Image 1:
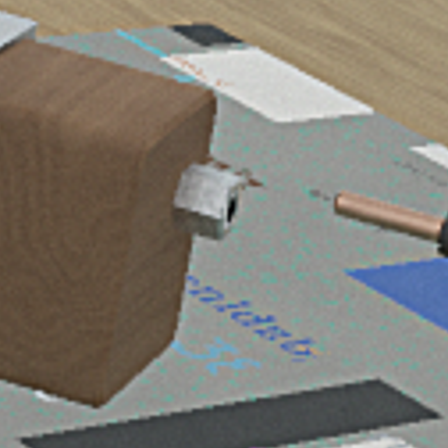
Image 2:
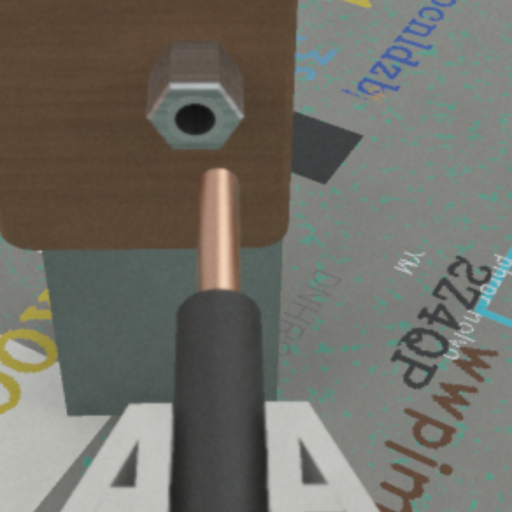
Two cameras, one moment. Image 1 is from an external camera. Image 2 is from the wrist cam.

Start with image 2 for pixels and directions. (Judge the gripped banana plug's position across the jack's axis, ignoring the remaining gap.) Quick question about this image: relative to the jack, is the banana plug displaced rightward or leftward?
It's displaced rightward.

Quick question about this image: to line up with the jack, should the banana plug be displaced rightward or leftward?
It should be displaced leftward.

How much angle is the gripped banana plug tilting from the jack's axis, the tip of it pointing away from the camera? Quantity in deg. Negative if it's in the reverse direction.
0.0

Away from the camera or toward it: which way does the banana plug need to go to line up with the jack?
away

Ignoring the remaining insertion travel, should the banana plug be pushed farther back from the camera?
Yes.

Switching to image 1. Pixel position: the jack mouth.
(231, 209)

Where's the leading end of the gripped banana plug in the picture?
(336, 201)

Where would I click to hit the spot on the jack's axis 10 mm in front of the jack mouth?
(291, 226)

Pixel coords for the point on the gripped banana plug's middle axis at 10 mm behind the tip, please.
(397, 218)

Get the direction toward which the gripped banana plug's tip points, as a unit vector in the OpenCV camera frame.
[-0.94, -0.28, 0.21]

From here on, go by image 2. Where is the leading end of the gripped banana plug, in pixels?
(218, 180)

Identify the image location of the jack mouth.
(195, 119)

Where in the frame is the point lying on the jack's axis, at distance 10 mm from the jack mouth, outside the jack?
(194, 179)

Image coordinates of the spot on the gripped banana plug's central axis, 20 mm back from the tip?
(218, 335)

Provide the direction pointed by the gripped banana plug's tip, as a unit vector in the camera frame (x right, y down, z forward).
[-0.03, -0.68, 0.73]

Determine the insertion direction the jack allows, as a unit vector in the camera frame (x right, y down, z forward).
[-0.03, -0.68, 0.73]

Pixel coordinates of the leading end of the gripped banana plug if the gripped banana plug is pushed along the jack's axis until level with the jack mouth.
(217, 82)

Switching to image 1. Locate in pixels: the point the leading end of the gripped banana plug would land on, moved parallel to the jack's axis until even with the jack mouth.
(242, 174)
